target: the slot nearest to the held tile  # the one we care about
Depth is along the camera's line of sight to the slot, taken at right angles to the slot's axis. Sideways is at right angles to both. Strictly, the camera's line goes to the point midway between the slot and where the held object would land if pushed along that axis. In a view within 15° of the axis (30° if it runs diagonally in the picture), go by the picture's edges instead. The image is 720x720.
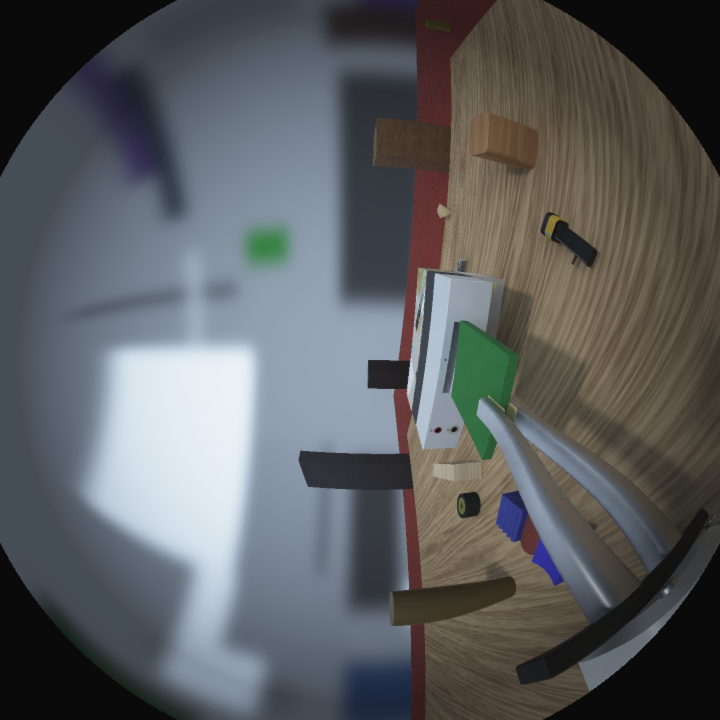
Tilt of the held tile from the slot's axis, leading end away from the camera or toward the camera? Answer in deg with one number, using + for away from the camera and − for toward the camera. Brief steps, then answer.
If it were straight, the held tile would be seen about 32° from end-on
It's seen about 27° from end-on
Its tail end leans 32 - 27 = 5° toward the camera, so its leading end points away from the camera
Answer: 5
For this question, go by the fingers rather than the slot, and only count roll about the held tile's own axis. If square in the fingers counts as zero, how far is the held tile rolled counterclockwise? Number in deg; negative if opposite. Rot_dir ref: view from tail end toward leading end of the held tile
0
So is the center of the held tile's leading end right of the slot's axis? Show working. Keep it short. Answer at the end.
Leading end at [459, 360], slot at [452, 359]
Gap along the axis ≈ 9.8 mm
Pushed straight in, it lands at [455, 355]
Its miss has a component of 5.0 px right
Scale that way ≈ 1.18 px/mm
Offset = 5.0 / 1.18 = 4.2 mm
Answer: yes
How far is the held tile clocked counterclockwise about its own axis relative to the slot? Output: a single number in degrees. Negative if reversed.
2
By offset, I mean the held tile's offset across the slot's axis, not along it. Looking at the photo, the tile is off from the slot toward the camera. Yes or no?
Yes
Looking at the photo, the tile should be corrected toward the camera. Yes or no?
No
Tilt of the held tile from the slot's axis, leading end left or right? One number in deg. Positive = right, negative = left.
0
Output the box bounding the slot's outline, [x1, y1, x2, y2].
[442, 322, 462, 393]
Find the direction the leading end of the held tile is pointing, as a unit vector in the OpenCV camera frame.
[0.07, -0.35, 0.93]
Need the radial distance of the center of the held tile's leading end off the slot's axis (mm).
4.5
